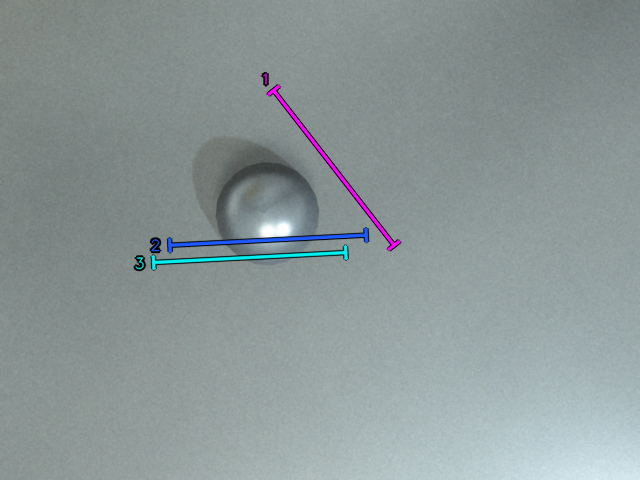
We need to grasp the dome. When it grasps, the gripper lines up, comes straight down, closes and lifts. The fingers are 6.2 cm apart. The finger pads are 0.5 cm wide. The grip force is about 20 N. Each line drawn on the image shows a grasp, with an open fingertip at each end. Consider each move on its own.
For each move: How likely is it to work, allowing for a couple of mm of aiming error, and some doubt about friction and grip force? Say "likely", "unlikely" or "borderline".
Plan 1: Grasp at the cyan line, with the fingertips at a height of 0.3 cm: unlikely
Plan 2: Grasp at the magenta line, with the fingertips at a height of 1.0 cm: unlikely
